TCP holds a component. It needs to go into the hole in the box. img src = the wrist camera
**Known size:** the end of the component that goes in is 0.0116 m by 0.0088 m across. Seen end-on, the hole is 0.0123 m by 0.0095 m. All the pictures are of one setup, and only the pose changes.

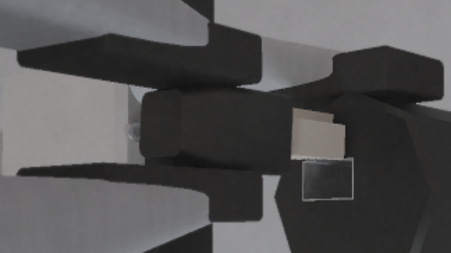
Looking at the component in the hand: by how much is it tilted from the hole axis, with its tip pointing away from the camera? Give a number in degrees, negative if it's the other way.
-4
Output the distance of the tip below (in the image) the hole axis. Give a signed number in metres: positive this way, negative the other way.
-0.0071
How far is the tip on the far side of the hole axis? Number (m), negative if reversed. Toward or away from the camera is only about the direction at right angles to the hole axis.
0.0014
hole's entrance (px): (327, 179)
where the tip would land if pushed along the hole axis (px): (325, 143)
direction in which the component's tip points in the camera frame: [0.62, 0.04, 0.78]
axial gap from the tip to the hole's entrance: 0.0007 m

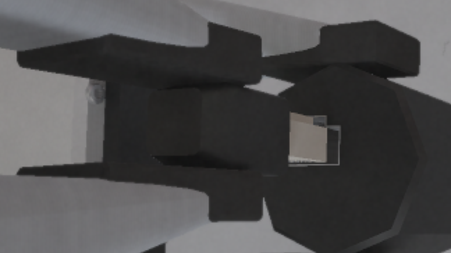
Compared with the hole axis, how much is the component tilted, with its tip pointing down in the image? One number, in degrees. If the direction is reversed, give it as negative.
0
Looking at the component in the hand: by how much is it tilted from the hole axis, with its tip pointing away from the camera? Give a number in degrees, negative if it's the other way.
0
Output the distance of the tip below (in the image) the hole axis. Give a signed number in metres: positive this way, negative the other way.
0.0003
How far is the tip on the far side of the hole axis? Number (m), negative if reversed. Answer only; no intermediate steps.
0.0001
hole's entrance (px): (312, 146)
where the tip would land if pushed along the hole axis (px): (311, 147)
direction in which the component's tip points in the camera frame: [0.43, 0.06, 0.90]
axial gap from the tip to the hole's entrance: 0.0034 m

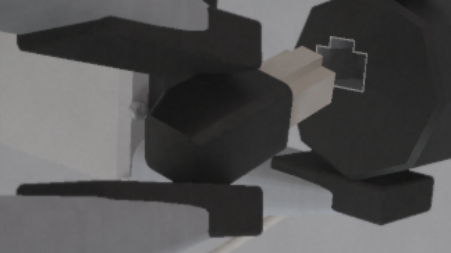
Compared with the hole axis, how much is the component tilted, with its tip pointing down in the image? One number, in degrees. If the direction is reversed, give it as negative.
-17
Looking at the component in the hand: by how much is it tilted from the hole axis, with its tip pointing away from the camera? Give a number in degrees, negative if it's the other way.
-2
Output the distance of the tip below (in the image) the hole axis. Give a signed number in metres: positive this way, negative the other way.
0.0011
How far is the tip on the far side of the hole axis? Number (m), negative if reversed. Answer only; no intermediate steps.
-0.0011
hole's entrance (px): (339, 68)
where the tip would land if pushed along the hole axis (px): (344, 73)
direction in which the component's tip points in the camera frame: [0.52, -0.43, 0.74]
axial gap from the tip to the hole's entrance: 0.0115 m

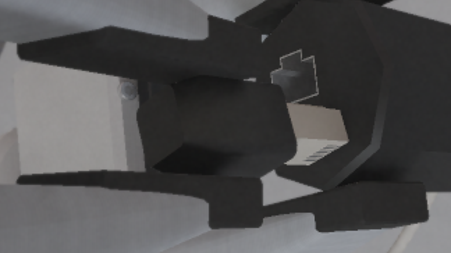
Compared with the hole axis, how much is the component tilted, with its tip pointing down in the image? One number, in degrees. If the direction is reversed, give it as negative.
0
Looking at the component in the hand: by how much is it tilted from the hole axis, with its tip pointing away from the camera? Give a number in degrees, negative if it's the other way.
0
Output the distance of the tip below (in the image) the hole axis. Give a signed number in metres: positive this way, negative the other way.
0.0102
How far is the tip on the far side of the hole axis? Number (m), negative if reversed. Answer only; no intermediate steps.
-0.0105
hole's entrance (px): (294, 83)
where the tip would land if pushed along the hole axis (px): (325, 138)
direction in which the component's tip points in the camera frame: [0.63, 0.01, 0.77]
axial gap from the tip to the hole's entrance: 0.0002 m

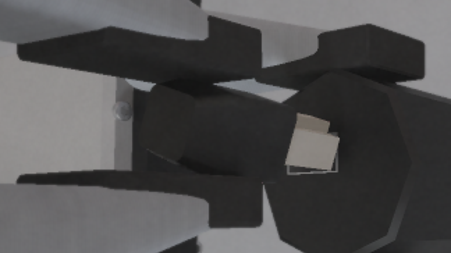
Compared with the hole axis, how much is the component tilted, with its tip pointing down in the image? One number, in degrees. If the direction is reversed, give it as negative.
1
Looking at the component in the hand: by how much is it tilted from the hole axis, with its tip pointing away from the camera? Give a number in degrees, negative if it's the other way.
1
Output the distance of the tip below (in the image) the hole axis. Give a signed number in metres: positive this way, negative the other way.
-0.0015
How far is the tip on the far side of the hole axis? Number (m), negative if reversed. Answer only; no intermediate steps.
-0.0024
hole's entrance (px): (312, 153)
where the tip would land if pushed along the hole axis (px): (322, 147)
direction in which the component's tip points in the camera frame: [0.54, 0.07, 0.84]
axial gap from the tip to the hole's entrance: 0.0026 m
